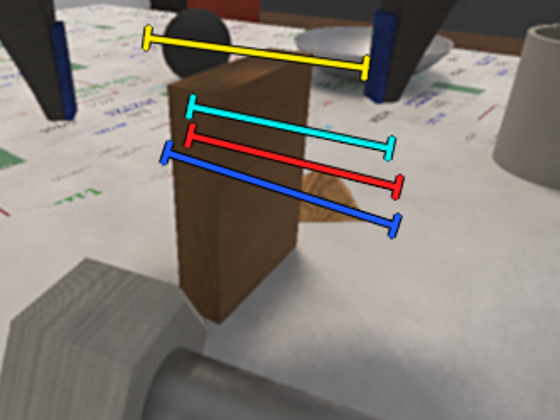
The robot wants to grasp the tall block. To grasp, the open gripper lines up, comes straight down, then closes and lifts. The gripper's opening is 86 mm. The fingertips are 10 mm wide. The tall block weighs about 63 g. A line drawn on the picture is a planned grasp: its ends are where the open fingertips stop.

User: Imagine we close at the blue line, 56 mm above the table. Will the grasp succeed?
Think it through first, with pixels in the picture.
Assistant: Open fingertips: (166, 152) and (394, 225)
Way in: clear.
The fingers overlap it by 32 mm from their tips.
Width at the pads: 25 mm
Once gripped, the pads press on it head-on.
Weight: about 63 g
Center of mass: (245, 182), 17 mm horizontally from the middle of where it's gripped
The pads can hold that.
Answer: Yes.
